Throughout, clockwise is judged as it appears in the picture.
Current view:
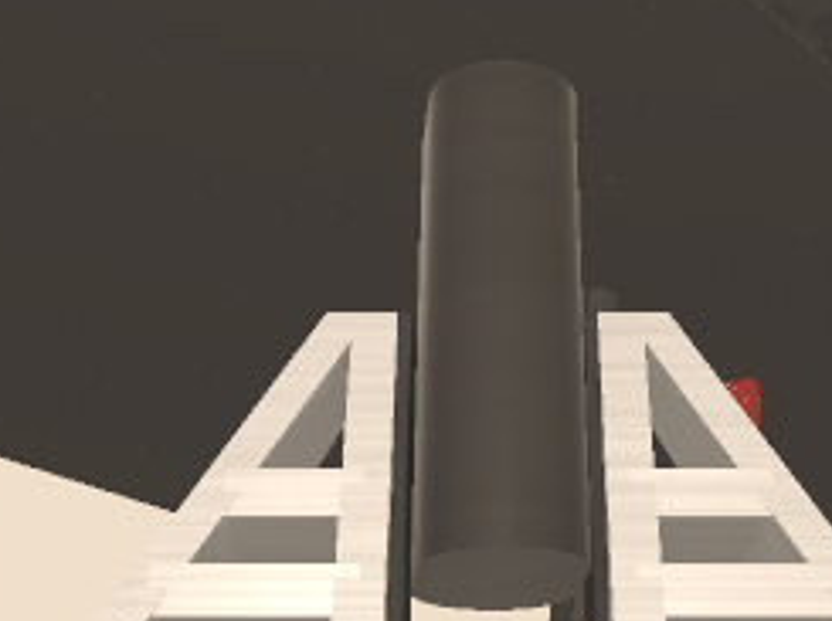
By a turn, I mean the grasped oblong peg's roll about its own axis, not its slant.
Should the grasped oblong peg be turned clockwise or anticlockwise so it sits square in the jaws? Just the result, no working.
anticlockwise
